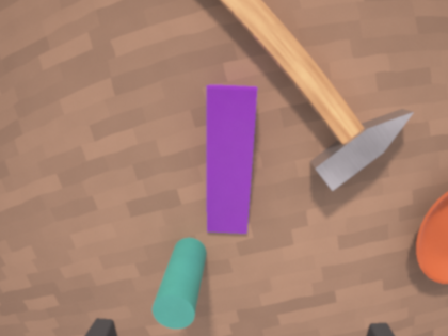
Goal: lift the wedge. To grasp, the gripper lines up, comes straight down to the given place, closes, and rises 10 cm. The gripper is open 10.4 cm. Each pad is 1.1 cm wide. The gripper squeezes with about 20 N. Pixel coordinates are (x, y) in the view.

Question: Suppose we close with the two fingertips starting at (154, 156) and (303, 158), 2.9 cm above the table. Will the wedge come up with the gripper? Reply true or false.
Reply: false
